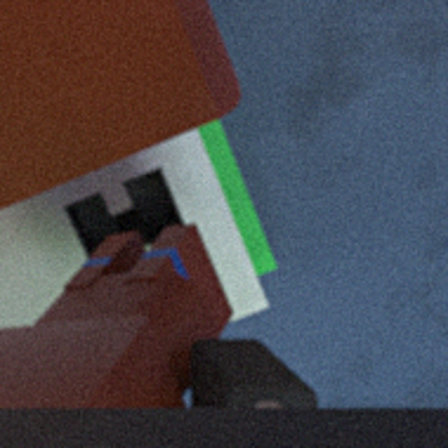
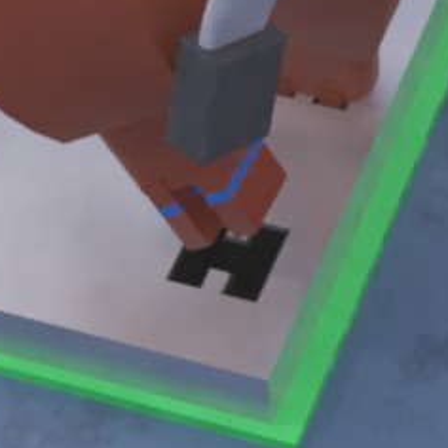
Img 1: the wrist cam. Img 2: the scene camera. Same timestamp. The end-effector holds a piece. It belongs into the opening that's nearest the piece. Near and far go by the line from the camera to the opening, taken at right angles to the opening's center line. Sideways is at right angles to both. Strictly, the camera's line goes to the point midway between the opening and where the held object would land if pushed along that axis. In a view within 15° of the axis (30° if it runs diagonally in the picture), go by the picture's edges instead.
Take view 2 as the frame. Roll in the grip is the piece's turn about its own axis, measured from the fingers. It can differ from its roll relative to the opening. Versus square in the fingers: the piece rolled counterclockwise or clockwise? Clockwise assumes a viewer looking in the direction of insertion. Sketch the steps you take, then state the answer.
Across its tip, its midline runs from [207, 222] to [271, 205]
Square in the fingers, that would run from [219, 208] to [260, 219]
So it's rolled about 29° counterclockwise
Final answer: Counterclockwise
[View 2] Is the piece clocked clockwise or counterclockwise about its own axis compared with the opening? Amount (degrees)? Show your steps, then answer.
Across its tip, its midline runs from [207, 222] to [271, 205]
Matched to the opening, that would run from [208, 221] to [271, 206]
So it's rolled about 2° counterclockwise
Final answer: 2° counterclockwise
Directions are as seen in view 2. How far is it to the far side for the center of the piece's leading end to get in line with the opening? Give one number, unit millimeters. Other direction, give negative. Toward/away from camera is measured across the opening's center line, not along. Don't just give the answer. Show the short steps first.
View 2: tip at [239, 214], opening at [228, 254]
View 1: tip at [172, 271], opening at [131, 230]
Let g be the gap along the axis, d the offset away from view 2's camera, and s the offset to the right in view 2
s ≈ 2.7 mm
In view 2 it looks 6.7 mm out along the axis: 0.62 g + 0.79 d = 6.7
In view 1 it looks 7.7 mm out along the axis: 0.46 g - 0.76 d - 0.45 s = 7.7
Solving: g = 14.5 mm, d = -2.9 mm
Final answer: 2.9
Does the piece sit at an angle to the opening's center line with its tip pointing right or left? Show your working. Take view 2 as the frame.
Tip at [239, 214]
30 mm back along its center line: [143, 84]
If it were straight, that would be at [226, 99]
The difference has a component of 81.7 px left
At about 6.07 px/mm, that's 81.7 / 6.07 = 13.5 mm
Its tail end leans asin(13.5 / 30) = 27° that way, so its tip points right
Final answer: Right
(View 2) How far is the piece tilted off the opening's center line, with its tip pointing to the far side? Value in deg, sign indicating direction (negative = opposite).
-23
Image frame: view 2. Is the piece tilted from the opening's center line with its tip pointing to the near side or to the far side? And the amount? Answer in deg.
23° to the near side
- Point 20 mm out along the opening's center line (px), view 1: [152, 291]
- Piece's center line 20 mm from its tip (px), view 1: [113, 347]
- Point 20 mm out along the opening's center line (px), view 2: [220, 183]
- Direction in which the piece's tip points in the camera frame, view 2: [0.49, 0.76, 0.43]
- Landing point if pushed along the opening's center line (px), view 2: [245, 265]
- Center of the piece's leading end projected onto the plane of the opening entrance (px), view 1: [154, 228]
